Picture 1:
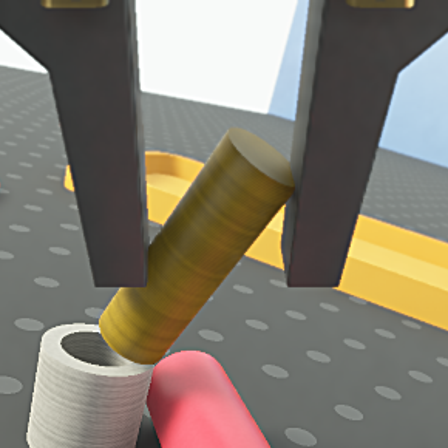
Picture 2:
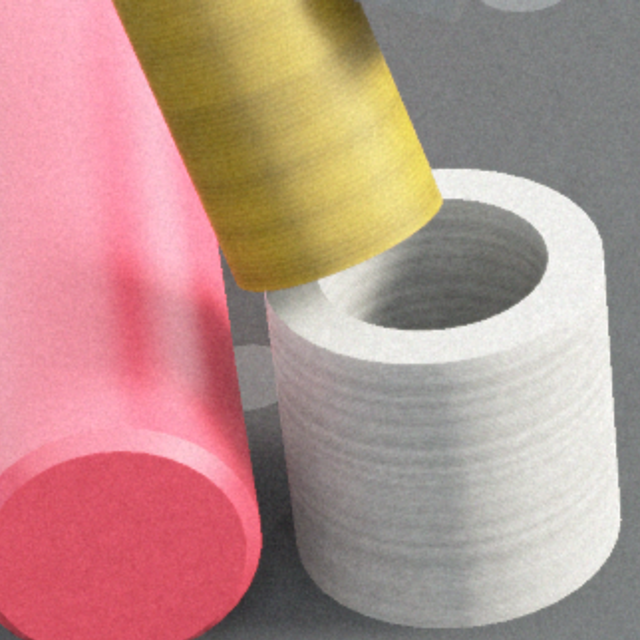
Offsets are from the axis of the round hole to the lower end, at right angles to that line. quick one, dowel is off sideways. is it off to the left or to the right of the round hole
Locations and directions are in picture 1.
to the right

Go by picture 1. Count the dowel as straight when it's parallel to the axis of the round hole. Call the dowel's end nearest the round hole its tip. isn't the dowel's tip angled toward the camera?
no

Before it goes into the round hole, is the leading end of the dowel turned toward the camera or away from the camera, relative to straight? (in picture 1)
away

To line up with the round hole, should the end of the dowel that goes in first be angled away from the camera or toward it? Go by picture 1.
toward

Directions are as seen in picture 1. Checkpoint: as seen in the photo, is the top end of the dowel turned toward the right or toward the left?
right

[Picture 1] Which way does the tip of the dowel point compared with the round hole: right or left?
Left

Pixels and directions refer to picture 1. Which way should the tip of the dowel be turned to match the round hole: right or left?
Right

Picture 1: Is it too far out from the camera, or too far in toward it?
Too far out from the camera, 1.5 mm.

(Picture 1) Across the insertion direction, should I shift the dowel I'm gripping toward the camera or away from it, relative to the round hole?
I should shift it toward the camera.
